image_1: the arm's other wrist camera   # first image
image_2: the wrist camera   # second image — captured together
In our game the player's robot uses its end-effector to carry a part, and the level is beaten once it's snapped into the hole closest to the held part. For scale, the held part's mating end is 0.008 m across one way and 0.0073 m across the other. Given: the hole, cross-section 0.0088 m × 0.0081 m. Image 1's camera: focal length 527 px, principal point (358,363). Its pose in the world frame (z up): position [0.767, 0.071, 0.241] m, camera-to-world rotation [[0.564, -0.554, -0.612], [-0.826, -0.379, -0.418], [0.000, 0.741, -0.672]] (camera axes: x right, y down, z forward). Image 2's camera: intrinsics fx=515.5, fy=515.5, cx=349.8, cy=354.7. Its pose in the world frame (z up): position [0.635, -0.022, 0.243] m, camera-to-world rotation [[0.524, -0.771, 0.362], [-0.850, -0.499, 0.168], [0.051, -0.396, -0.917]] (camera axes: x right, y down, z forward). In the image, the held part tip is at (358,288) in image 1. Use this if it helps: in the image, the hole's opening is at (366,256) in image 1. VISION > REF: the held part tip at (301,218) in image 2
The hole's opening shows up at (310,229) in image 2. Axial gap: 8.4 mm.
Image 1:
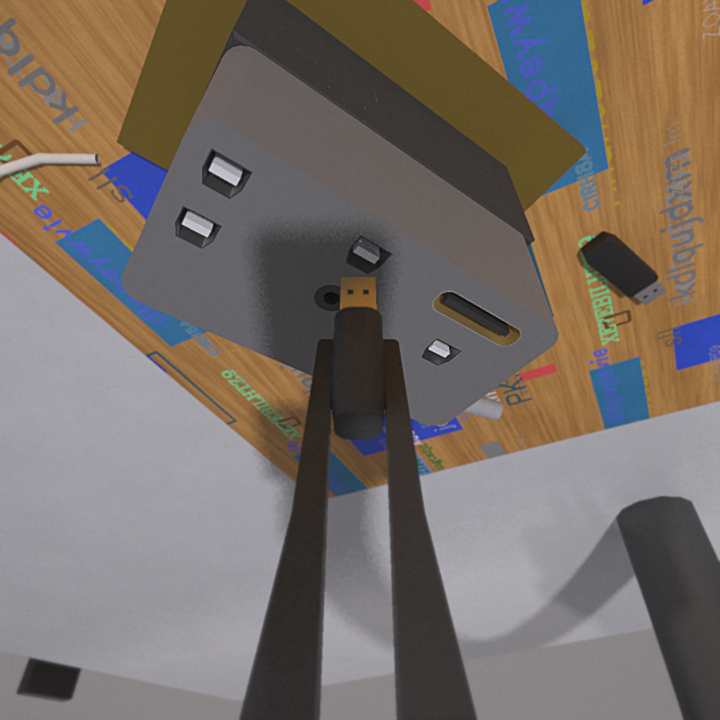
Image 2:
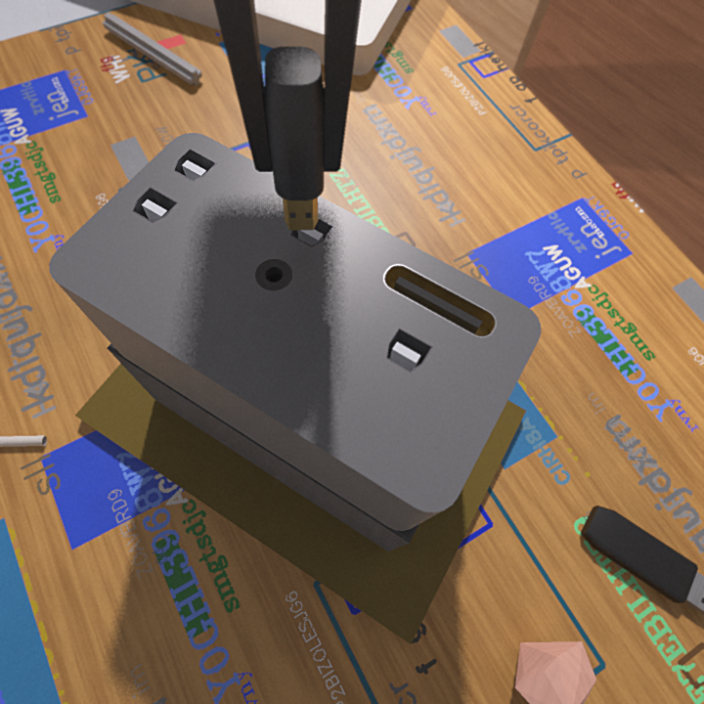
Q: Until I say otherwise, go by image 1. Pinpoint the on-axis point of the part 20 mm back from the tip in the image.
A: (358,348)
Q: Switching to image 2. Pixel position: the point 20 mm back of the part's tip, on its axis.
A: (297,155)
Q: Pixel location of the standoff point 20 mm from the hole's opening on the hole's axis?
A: (308,173)
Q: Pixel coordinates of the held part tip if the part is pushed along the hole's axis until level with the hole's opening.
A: (302,239)
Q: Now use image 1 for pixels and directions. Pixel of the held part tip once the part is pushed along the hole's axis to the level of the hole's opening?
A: (358,266)
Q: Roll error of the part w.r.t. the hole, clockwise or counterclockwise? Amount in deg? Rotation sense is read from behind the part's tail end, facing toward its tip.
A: 34.4 deg counterclockwise
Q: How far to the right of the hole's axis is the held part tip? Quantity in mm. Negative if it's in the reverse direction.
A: -2
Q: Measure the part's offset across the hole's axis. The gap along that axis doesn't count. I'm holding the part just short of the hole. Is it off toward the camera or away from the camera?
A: It's off away from the camera.
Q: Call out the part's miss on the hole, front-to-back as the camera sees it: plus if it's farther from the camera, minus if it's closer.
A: +3 mm
